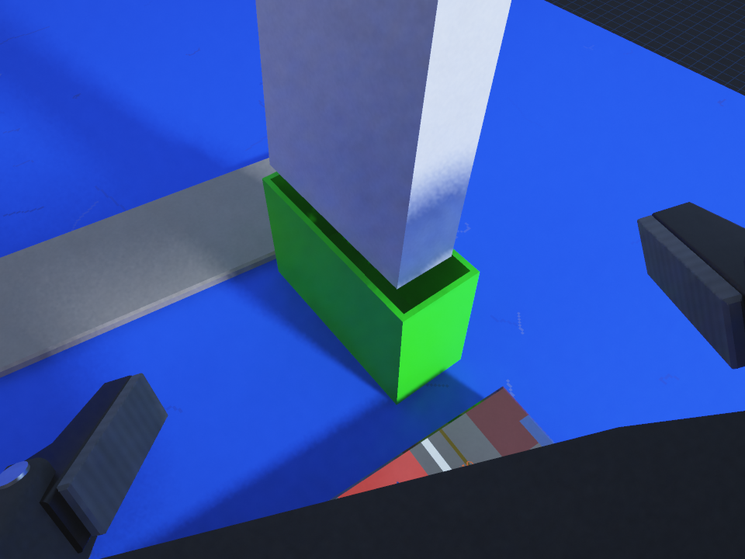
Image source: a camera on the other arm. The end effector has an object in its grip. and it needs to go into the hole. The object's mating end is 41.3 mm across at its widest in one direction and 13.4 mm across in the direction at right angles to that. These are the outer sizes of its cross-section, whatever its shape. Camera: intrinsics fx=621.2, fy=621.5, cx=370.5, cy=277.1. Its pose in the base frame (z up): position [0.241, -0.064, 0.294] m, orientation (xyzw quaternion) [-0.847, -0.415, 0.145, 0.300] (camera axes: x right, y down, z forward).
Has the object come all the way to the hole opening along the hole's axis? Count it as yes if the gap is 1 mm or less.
Yes

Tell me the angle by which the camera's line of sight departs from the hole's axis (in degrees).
44.0

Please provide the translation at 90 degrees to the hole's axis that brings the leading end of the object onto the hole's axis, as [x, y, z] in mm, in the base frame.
[2.9, -0.1, 0.0]

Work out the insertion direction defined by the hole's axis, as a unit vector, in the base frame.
[0.00, 0.00, -1.00]

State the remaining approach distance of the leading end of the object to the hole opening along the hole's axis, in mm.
0.9 mm

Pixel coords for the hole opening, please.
(363, 222)

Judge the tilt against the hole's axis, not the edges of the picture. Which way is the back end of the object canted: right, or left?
It's canted right.

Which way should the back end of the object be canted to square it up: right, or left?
It should be canted left.

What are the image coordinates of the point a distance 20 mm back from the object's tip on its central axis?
(359, 127)

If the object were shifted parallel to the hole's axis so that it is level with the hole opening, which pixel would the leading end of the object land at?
(355, 213)

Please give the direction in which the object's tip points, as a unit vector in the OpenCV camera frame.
[-0.06, 0.64, 0.77]

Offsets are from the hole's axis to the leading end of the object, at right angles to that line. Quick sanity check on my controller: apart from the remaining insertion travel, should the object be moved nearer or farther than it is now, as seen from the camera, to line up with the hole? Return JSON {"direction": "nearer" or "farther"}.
{"direction": "nearer"}

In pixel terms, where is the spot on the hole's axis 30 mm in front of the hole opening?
(362, 91)

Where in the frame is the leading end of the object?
(355, 210)

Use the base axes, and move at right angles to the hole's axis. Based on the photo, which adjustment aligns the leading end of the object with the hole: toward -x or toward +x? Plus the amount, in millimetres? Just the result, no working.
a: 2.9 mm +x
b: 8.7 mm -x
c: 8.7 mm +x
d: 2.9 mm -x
a

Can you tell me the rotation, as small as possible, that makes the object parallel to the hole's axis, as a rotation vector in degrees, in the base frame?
[3, -1, 0]

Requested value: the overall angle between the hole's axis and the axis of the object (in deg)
3.3
